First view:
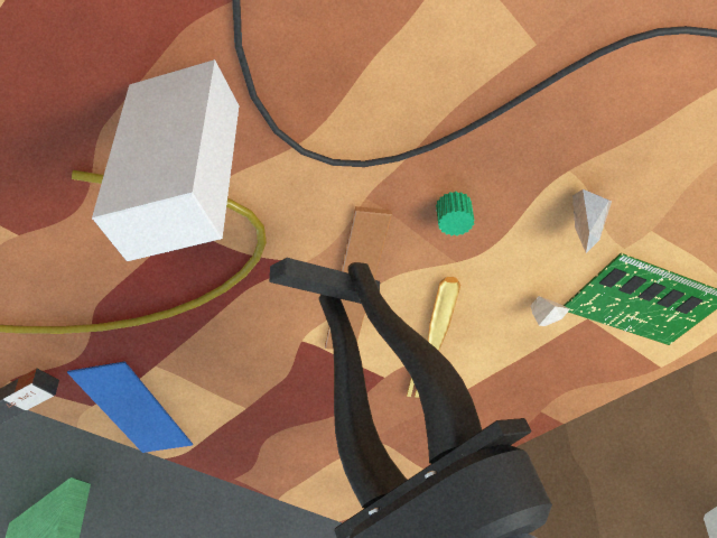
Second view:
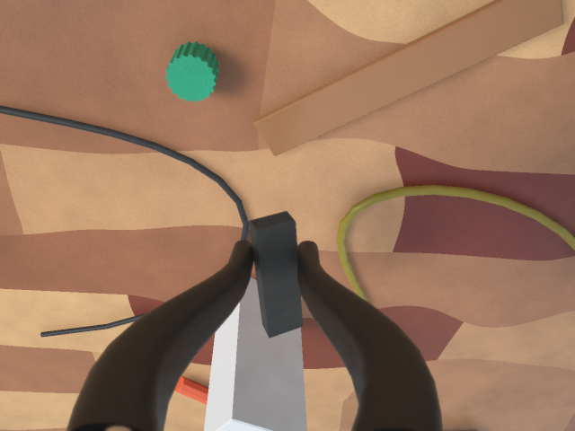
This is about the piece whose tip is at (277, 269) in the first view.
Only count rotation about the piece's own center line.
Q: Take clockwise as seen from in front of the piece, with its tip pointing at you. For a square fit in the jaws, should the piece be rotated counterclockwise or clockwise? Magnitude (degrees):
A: counterclockwise, 22.8 degrees
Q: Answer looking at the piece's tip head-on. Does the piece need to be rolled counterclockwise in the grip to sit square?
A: yes
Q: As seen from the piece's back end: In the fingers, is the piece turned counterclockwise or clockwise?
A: counterclockwise
